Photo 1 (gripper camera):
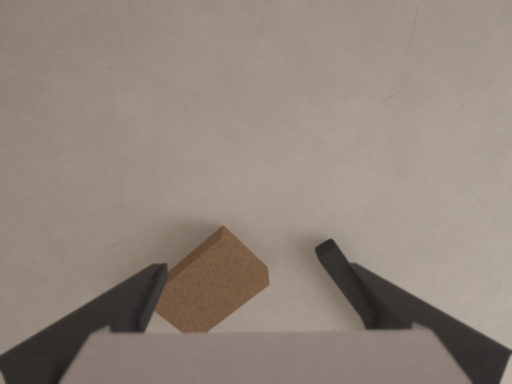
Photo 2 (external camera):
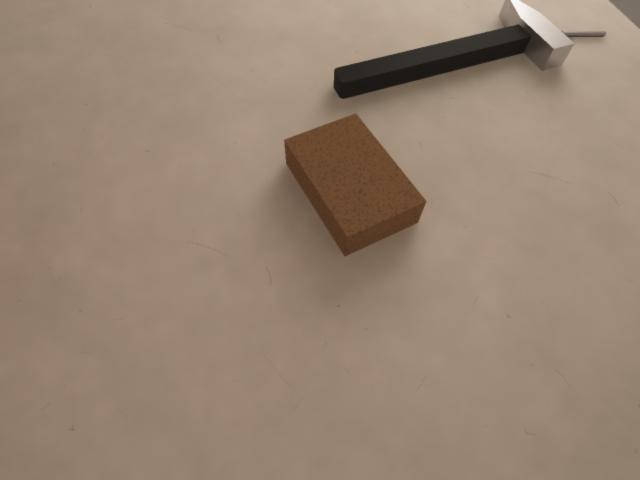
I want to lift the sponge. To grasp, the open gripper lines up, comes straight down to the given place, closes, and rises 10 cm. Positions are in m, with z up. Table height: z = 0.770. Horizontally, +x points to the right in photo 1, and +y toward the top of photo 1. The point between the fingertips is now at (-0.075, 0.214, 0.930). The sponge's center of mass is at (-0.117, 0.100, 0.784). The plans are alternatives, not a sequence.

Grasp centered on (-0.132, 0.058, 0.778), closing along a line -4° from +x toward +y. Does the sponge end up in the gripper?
No.

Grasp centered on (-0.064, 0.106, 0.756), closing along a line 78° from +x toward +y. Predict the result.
A finger hits the table on the way in.
